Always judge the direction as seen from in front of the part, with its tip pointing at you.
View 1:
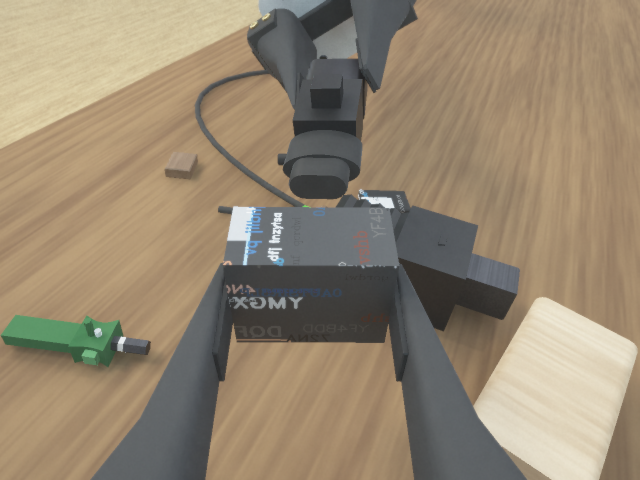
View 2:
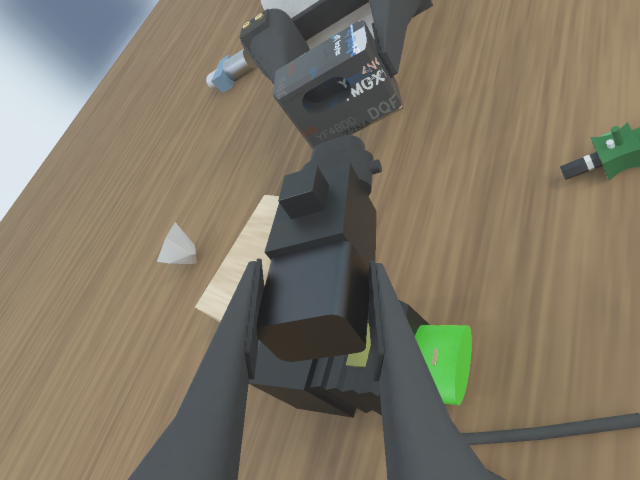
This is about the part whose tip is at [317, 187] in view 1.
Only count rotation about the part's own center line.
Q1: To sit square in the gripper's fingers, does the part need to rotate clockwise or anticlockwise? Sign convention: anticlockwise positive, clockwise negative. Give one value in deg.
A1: 27.4
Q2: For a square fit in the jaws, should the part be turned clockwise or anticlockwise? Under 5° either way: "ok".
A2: anticlockwise
